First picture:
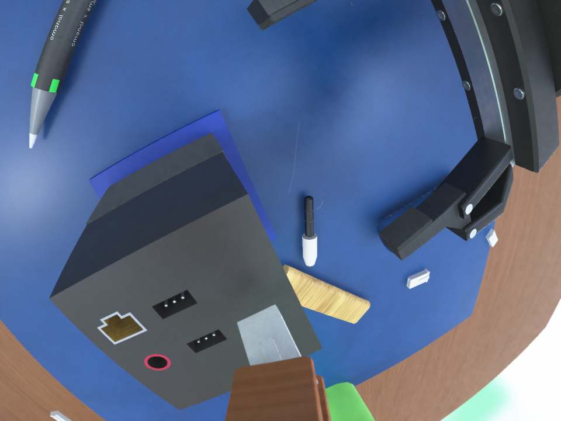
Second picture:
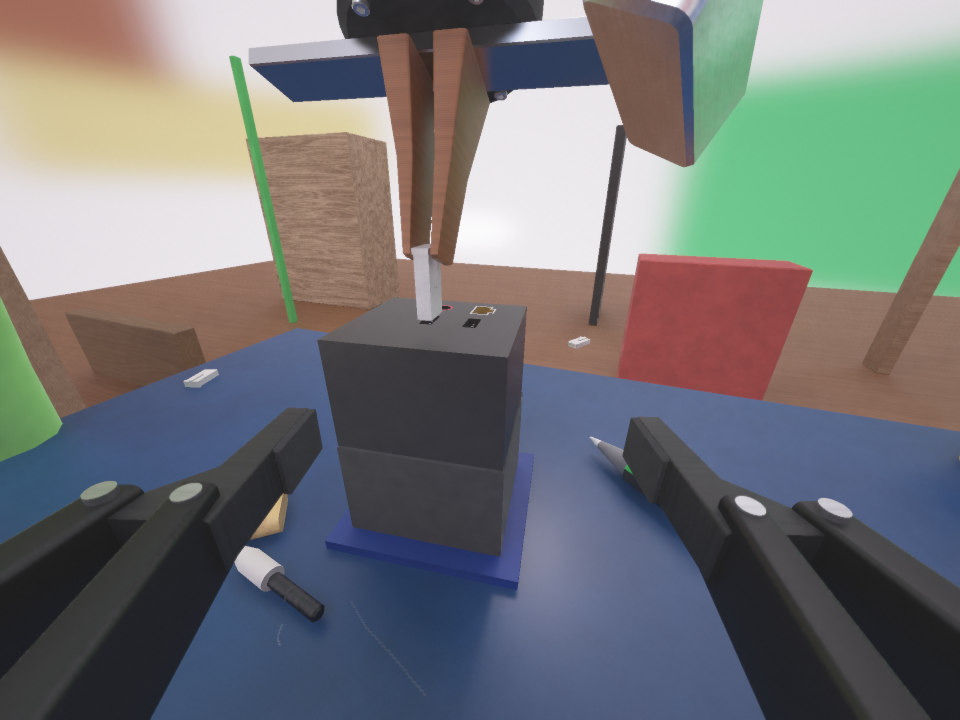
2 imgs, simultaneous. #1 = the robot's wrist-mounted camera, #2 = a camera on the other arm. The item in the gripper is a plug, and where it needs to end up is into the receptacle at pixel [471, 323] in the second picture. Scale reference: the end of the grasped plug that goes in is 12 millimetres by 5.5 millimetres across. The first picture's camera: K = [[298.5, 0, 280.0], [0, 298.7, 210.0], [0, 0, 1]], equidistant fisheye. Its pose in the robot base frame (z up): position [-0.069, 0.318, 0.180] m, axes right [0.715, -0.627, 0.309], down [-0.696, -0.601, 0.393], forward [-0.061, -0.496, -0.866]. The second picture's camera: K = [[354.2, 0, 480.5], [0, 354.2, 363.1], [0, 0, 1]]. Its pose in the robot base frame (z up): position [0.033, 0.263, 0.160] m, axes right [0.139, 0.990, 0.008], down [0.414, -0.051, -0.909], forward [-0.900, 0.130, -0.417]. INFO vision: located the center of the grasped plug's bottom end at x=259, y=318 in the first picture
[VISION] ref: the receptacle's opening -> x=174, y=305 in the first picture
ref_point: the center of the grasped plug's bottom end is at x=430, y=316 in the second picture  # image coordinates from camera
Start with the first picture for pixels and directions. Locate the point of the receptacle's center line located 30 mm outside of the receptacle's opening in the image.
x=181, y=390
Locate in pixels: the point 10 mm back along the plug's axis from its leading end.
x=269, y=343
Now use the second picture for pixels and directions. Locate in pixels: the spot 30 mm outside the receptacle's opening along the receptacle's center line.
x=471, y=251
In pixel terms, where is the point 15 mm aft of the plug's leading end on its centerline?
x=428, y=276
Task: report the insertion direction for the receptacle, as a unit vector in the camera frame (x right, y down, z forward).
[-0.01, 0.91, 0.42]
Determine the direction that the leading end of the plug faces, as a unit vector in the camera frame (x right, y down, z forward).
[-0.01, 0.91, 0.42]
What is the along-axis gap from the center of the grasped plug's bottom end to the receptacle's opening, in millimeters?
8.5
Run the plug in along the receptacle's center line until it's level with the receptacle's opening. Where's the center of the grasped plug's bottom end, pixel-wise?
x=431, y=337
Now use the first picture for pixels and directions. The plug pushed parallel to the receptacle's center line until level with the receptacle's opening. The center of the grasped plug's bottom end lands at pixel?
x=252, y=299
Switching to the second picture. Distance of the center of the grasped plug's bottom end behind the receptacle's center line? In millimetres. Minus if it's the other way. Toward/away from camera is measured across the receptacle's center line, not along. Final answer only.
-16.7
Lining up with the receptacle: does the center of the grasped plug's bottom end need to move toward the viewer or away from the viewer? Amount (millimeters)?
16.7 mm away
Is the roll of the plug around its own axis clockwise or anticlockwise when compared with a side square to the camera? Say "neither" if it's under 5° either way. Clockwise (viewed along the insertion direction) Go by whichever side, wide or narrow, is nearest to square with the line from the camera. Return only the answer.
clockwise
